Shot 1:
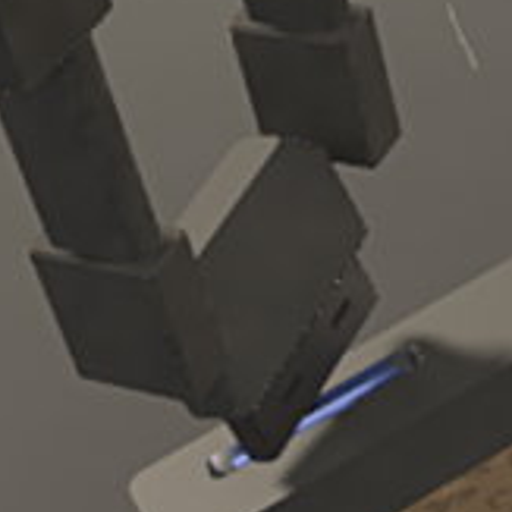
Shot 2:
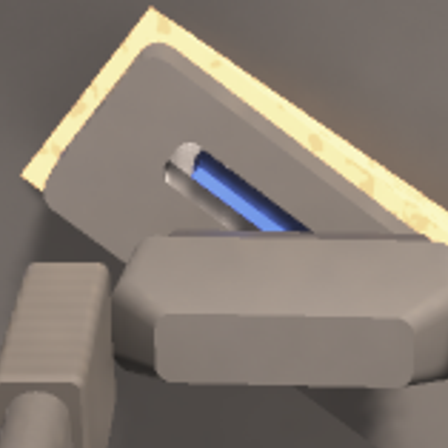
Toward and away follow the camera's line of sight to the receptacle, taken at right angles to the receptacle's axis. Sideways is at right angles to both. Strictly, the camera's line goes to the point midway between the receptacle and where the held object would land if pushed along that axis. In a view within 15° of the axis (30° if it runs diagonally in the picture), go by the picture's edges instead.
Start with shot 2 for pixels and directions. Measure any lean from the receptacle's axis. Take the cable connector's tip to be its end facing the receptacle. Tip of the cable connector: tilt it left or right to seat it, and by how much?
Left by 5°
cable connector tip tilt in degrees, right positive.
5
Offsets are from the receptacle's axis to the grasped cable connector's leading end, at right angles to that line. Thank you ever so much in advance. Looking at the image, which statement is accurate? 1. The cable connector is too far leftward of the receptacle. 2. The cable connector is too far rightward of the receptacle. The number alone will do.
2
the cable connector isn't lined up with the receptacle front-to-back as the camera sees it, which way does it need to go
forward, toward the camera
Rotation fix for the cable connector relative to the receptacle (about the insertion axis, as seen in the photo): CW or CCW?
CW
